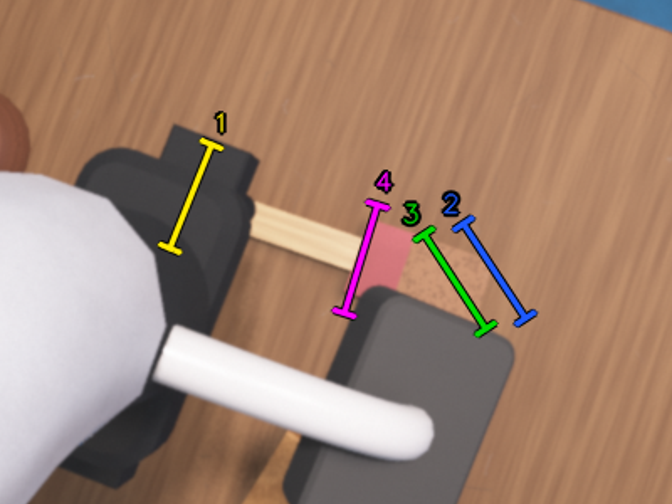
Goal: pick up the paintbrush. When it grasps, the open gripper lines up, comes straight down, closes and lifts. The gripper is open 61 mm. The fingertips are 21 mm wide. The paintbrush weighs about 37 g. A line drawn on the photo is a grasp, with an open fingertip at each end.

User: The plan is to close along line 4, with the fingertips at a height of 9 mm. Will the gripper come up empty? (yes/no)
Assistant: no
